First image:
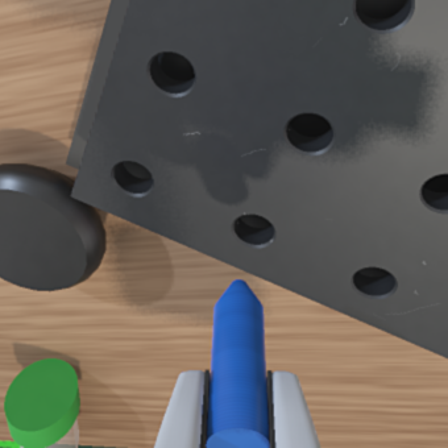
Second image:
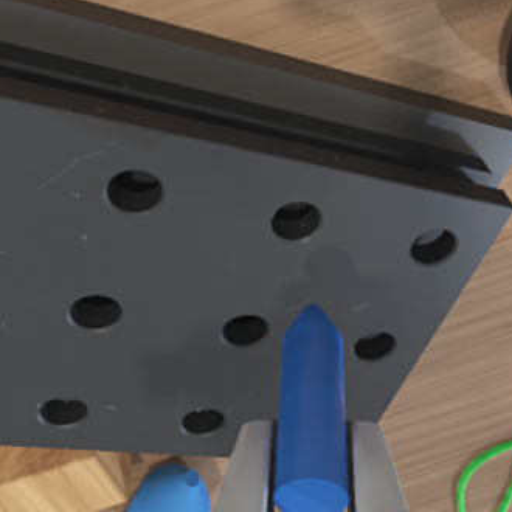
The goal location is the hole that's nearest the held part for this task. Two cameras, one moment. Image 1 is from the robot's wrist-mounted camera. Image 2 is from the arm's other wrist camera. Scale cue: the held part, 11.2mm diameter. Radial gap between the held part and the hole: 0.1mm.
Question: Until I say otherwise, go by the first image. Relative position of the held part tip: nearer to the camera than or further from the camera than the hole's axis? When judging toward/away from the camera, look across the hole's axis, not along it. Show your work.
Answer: The first image: tip at (239, 284), hole at (253, 231)
The second image: tip at (312, 310), hole at (296, 223)
Let g be the gap along the axis, d the offset away from the first image's camera, and s the offset to the right in the first image
s ≈ -0.9 mm
In the first image it looks 12.4 mm out along the axis: 0.72 g + 0.69 d = 12.4
In the second image it looks 17.1 mm out along the axis: 0.69 g - 0.7 d - 0.19 s = 17.1
Solving: g = 20.8 mm, d = -3.7 mm
Answer: nearer
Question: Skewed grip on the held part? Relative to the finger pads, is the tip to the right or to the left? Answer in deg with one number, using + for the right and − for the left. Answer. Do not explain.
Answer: 0
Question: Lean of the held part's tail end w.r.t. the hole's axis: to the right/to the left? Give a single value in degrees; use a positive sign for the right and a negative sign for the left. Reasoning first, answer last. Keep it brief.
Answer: Tip at (239, 284)
30 mm back along its center line: (238, 424)
If it were straight, that would be at (210, 421)
The difference has a component of 27.6 px to the right
At about 5.48 px/mm, that's 27.6 / 5.48 = 5.0 mm
Its tail end leans asin(5.0 / 30) = 10° that way, so its tip points to the left
Answer: 10
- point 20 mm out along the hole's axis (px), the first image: (241, 292)
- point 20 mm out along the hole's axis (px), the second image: (309, 294)
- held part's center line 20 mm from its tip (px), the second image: (311, 410)
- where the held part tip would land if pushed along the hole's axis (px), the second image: (298, 235)
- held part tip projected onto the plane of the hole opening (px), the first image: (252, 221)
